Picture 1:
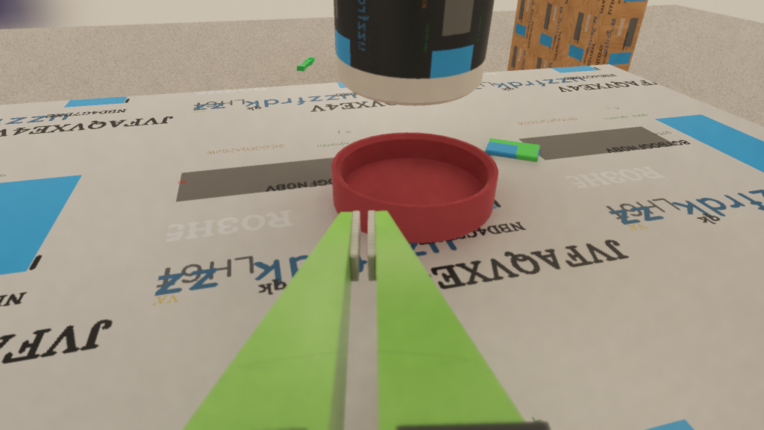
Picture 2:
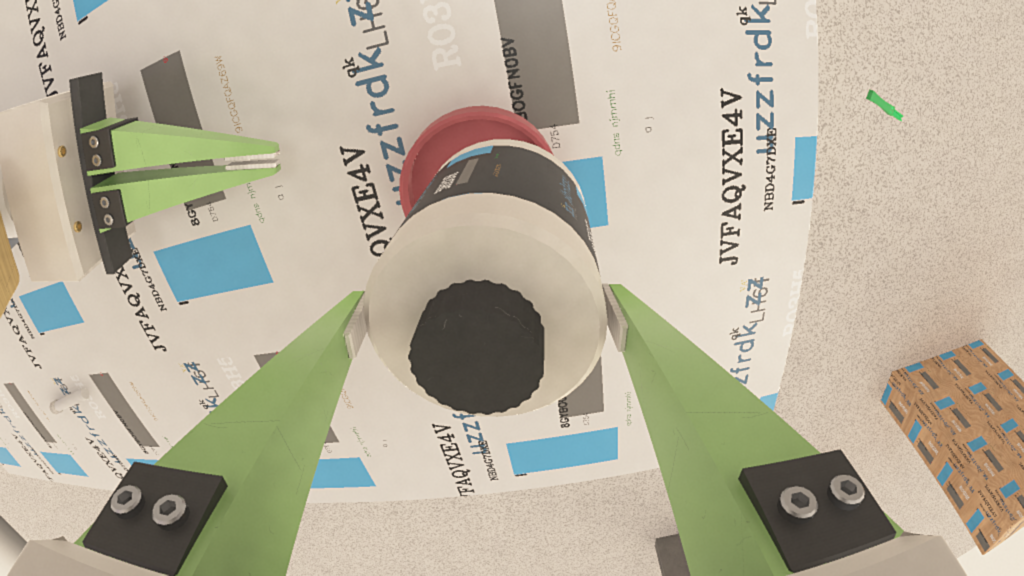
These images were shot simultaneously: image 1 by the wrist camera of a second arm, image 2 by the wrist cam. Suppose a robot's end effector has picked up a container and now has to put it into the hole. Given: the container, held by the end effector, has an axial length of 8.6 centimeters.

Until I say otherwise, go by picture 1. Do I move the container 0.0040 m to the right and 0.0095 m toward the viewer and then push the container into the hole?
Not yet. Swing the container's rear end 5.5 degrees away from the viewer, pivoting on its leading end. Then make that move, and slide it straight in.
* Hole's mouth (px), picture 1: (414, 164)
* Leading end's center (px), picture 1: (408, 76)
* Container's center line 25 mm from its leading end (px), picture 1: (412, 13)
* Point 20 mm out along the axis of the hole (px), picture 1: (416, 120)
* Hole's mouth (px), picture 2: (480, 192)
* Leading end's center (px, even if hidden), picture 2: (504, 216)
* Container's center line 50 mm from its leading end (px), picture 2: (491, 284)
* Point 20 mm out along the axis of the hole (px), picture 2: (478, 208)
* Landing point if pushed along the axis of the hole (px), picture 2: (502, 186)
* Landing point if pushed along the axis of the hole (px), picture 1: (405, 154)
